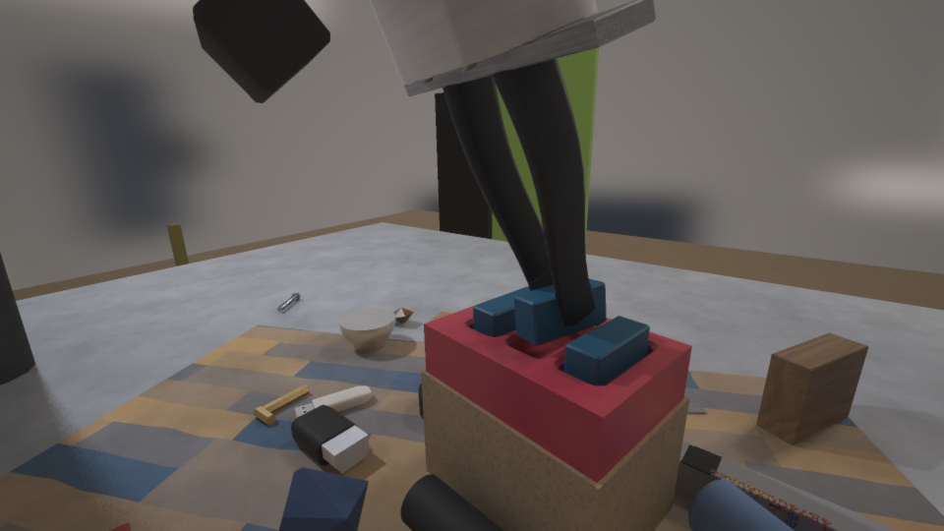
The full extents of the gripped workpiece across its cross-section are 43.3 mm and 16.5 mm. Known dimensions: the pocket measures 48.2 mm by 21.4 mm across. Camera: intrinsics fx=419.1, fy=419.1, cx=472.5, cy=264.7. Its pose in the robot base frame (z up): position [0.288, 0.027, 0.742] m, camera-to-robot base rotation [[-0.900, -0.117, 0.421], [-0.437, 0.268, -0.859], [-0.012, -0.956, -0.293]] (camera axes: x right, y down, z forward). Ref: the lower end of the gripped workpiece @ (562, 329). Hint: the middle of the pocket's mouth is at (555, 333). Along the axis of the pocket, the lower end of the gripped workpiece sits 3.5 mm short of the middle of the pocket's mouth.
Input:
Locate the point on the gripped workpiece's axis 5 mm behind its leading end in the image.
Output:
(561, 319)
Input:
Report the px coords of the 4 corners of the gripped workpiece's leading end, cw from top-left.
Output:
(518, 336), (584, 314), (605, 322), (536, 346)
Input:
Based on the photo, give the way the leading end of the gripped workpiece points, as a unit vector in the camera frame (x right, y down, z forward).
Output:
[0.10, 0.97, 0.22]
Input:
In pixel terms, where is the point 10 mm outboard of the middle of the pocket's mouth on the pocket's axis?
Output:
(556, 314)
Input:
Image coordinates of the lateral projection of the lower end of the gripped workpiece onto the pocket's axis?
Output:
(555, 326)
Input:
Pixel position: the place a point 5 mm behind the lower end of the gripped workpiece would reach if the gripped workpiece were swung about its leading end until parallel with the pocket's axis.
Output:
(562, 319)
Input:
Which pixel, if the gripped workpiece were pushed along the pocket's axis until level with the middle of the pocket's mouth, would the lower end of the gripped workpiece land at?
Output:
(561, 335)
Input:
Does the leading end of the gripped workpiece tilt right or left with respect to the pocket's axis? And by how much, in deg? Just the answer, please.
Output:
right, 6°
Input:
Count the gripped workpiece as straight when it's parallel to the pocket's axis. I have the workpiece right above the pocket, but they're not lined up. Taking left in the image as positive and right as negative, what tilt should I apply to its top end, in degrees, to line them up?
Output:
-6°
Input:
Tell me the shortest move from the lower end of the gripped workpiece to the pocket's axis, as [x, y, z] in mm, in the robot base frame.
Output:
[3.7, -1.2, 0.0]
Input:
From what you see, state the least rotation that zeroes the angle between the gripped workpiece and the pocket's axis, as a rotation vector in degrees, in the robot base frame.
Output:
[-1, -6, 0]
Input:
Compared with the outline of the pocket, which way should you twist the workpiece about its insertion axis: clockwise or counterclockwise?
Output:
Twist it counterclockwise.
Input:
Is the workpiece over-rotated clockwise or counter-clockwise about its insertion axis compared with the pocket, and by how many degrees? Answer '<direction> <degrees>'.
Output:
clockwise 13
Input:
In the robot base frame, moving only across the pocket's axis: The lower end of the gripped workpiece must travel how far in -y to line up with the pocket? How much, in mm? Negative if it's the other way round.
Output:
1.2
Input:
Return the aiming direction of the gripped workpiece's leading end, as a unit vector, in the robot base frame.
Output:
[-0.11, 0.02, -0.99]
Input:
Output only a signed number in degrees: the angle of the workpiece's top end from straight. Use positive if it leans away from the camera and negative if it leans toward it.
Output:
3
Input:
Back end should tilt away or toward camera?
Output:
toward
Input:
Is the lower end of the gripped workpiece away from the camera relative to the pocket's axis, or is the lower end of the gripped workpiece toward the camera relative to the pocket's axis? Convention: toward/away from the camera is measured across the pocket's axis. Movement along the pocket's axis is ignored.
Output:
toward
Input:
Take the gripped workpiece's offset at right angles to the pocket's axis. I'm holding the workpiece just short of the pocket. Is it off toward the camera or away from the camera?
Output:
It's off toward the camera.
